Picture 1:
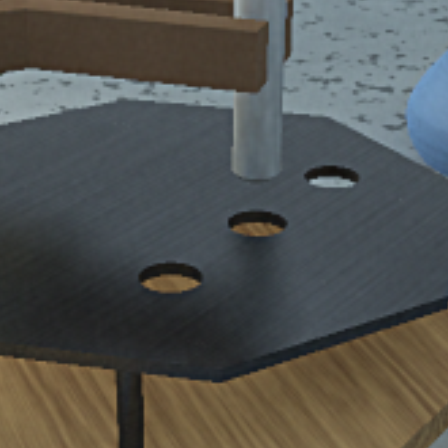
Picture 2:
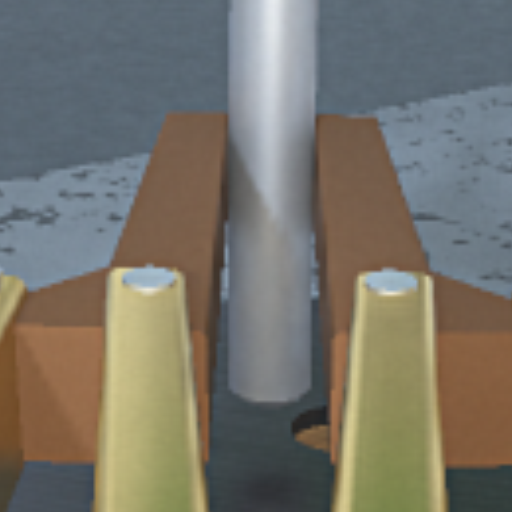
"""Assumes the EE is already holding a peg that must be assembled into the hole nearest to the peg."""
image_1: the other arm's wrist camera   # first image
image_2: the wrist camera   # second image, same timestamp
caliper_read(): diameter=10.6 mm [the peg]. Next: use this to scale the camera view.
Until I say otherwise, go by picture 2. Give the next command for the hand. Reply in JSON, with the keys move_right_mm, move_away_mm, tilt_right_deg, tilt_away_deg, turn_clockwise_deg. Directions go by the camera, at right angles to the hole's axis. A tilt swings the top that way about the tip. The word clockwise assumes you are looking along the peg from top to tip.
{"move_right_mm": 9.2, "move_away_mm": 3.6, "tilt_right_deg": 0, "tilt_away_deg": 0, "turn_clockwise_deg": 0}
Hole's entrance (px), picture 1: (257, 223)
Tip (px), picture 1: (256, 176)
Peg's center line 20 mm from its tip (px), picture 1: (258, 89)
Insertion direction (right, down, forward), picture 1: [-0.01, 0.86, 0.52]
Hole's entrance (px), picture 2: (339, 428)
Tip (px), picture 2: (269, 394)
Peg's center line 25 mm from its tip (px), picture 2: (270, 213)
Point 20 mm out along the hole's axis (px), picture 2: (342, 291)
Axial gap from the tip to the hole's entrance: 7 mm
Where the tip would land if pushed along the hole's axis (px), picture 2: (269, 439)
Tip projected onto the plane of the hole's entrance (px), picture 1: (255, 204)
